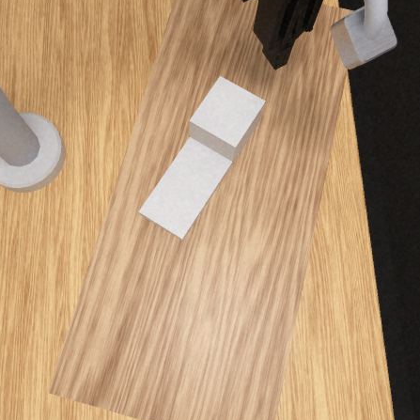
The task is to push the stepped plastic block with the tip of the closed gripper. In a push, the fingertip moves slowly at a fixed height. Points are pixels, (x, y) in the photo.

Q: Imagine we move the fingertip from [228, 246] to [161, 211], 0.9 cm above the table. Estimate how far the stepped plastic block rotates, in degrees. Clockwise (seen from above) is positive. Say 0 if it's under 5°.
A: 24

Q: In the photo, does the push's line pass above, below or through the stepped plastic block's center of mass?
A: Below it

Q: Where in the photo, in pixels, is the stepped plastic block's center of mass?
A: [214, 141]

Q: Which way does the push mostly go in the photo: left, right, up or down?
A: left
